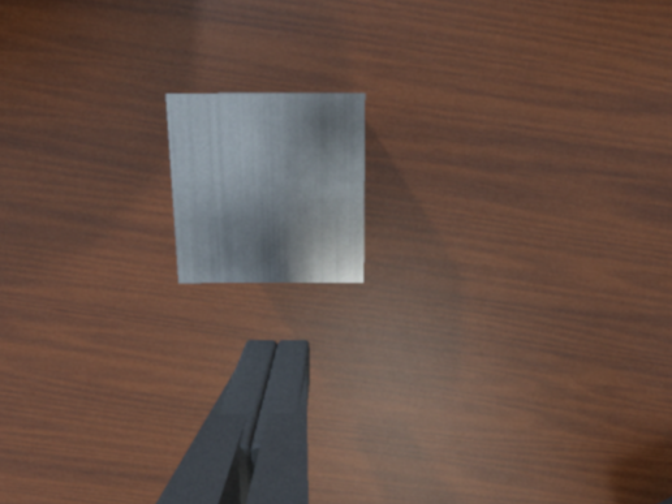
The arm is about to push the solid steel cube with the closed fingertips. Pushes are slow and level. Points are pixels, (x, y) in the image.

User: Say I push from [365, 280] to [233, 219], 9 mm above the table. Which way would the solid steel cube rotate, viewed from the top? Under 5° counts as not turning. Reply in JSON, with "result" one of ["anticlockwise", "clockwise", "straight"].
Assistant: {"result": "clockwise"}
